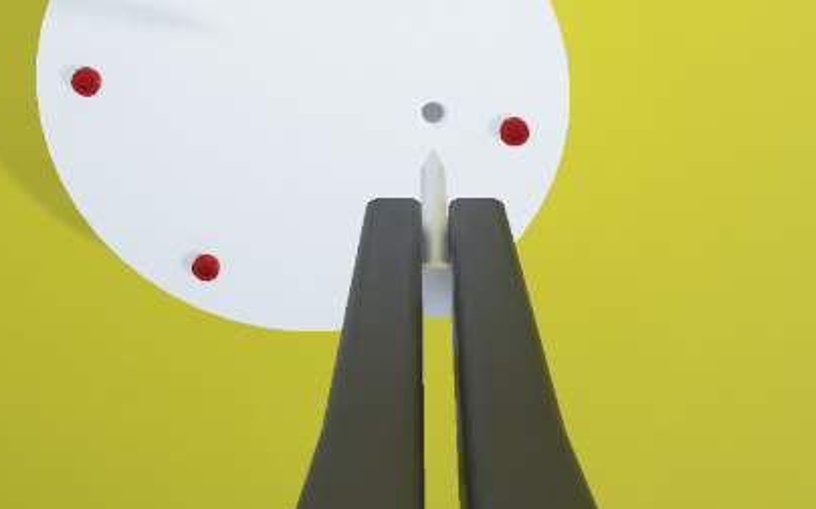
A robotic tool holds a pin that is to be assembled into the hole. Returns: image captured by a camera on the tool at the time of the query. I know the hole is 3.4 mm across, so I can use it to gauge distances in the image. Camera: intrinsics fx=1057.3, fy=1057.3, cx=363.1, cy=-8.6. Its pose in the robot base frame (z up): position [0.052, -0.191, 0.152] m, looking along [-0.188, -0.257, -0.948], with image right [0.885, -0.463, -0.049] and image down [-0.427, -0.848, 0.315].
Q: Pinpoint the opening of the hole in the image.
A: (432, 114)

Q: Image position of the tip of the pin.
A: (432, 150)

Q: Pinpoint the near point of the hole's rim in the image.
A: (432, 103)

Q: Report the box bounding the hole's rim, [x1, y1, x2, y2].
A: [420, 103, 443, 124]

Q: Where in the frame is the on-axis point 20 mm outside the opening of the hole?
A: (434, 180)

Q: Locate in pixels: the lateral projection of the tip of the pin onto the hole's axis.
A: (434, 180)

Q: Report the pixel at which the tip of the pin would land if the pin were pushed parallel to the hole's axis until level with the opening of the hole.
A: (431, 87)

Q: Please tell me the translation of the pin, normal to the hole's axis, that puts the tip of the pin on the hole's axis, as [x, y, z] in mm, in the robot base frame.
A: [-1.7, -3.9, 0.0]

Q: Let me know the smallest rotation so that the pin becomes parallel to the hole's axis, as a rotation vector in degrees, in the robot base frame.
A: [-7, 3, 0]

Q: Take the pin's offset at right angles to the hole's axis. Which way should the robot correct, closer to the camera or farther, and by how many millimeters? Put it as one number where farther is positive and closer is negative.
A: +4 mm

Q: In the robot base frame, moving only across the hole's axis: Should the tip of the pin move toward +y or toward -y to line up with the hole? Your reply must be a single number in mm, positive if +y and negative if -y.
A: -4

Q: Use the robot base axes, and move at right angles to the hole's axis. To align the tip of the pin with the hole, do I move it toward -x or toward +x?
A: -x

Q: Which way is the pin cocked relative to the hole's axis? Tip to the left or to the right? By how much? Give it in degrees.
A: 0°

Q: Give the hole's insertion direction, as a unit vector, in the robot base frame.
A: [0.00, 0.00, -1.00]

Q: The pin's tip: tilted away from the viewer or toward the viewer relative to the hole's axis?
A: toward

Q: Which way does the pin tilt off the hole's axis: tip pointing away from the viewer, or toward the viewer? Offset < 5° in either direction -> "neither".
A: toward
